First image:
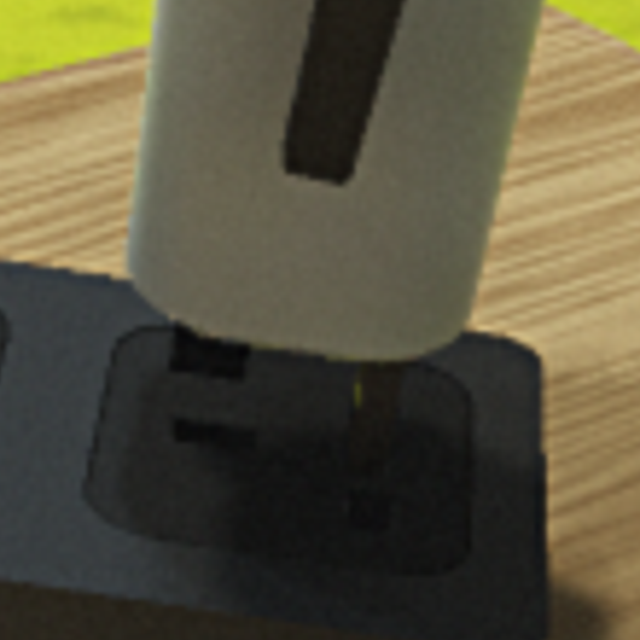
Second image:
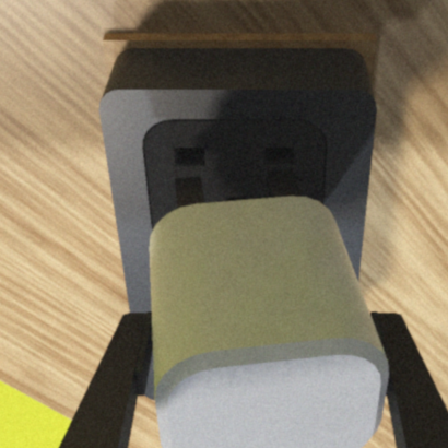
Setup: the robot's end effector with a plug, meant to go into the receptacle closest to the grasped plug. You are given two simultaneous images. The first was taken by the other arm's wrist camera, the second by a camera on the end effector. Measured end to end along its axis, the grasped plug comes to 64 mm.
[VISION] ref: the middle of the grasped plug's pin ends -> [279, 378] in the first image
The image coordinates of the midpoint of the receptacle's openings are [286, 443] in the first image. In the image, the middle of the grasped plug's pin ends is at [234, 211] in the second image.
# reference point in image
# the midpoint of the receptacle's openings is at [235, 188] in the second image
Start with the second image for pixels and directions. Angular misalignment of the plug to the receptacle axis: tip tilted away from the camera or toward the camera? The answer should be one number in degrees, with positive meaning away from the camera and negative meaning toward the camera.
0.9

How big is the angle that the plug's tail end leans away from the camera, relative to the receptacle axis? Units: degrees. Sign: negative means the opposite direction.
-0.9

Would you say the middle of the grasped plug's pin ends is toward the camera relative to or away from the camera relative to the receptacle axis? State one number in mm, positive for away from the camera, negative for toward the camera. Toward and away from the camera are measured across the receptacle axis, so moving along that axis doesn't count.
2

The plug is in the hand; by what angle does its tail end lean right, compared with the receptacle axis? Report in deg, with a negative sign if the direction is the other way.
8.2

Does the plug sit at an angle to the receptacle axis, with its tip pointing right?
no
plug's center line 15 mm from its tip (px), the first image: [300, 257]
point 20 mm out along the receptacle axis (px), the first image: [315, 271]
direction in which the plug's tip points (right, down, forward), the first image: [-0.11, 0.65, 0.75]
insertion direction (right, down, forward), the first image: [-0.12, 0.75, 0.65]
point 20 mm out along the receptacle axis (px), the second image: [233, 237]
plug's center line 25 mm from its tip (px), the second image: [247, 277]
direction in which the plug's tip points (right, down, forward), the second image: [-0.14, -0.60, 0.79]
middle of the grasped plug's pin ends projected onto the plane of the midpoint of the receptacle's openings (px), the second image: [235, 194]
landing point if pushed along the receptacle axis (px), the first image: [268, 440]
